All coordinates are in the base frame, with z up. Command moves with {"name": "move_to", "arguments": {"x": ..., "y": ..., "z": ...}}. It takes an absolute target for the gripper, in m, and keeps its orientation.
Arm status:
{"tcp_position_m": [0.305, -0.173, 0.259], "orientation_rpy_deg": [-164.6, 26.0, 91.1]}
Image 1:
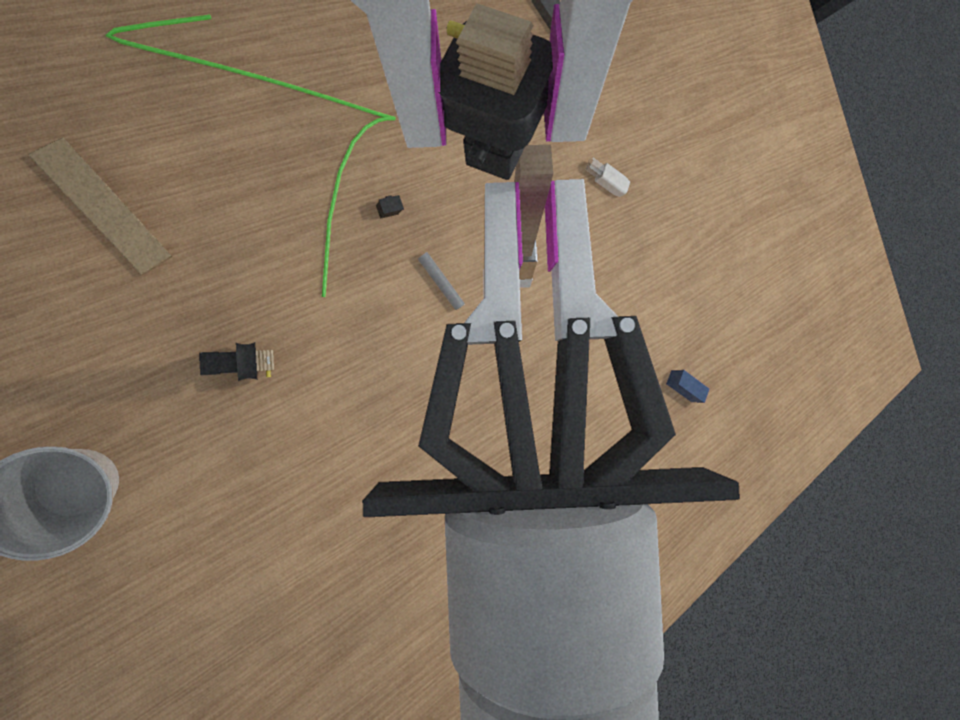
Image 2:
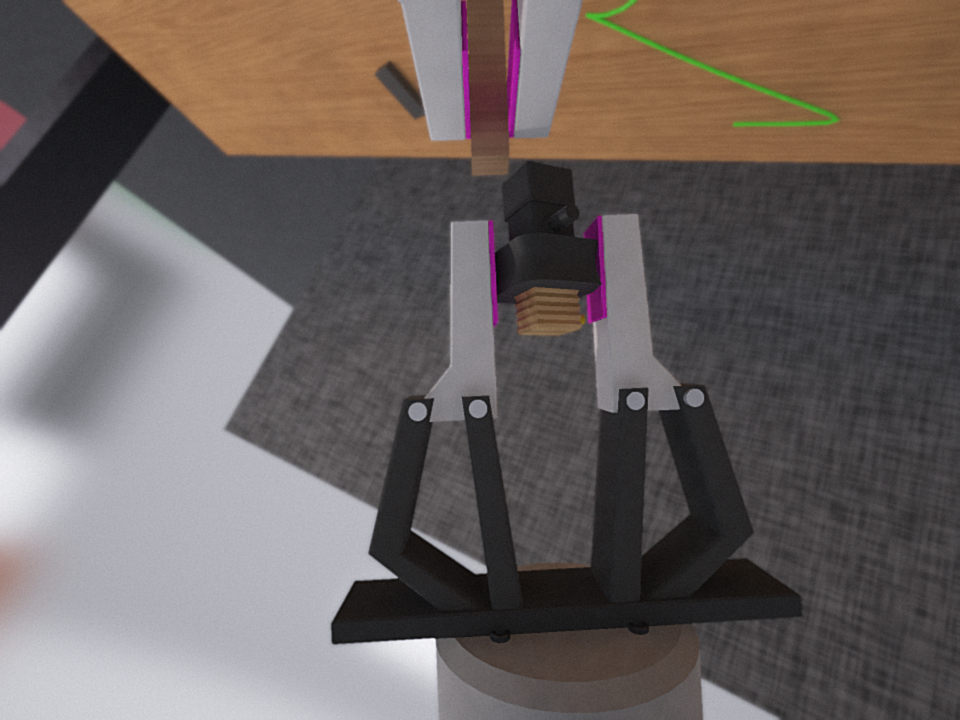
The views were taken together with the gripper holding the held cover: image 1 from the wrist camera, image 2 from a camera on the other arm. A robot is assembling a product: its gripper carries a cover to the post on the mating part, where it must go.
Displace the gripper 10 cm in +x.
{"name": "move_to", "arguments": {"x": 0.405, "y": -0.173, "z": 0.259}}
